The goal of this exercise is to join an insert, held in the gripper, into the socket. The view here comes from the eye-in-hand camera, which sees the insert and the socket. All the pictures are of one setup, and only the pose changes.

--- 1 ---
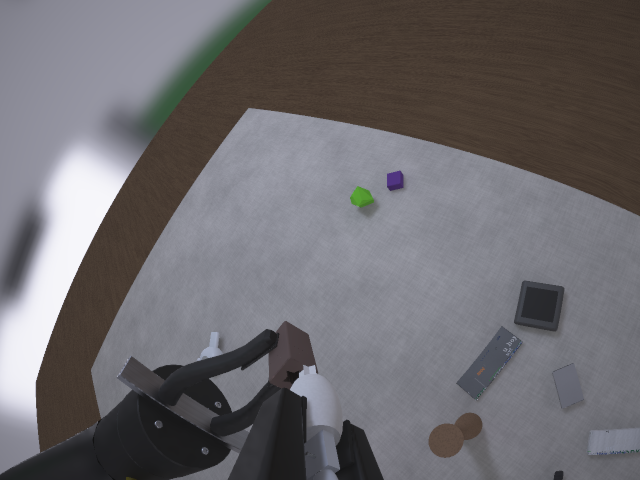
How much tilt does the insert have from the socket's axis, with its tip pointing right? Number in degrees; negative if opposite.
2.8

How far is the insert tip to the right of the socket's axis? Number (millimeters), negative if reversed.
6

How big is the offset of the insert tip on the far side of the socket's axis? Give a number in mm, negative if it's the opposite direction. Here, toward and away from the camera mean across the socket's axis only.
-7

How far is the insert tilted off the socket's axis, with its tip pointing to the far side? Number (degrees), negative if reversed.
-1.4
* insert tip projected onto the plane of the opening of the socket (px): (306, 361)
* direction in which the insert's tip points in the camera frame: [-0.11, -0.25, 0.96]

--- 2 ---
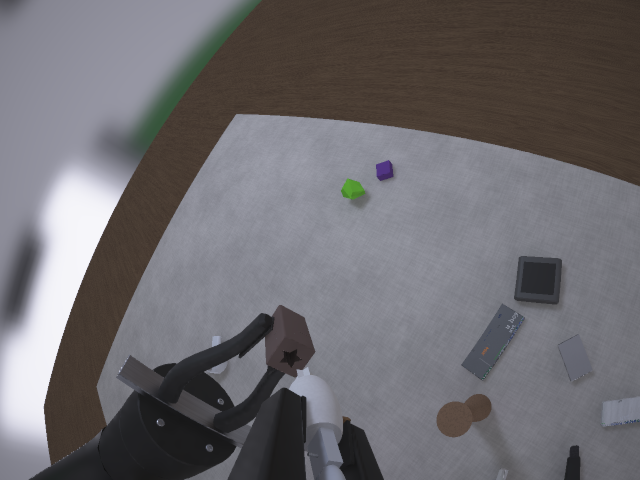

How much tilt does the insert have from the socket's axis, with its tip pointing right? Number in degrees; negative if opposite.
0.0

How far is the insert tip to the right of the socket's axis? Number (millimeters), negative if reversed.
4

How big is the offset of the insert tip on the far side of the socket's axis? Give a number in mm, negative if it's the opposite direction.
3

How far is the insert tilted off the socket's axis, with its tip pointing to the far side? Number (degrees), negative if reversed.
0.0
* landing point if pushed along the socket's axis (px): (301, 362)
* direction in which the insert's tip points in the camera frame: [-0.17, -0.19, 0.97]
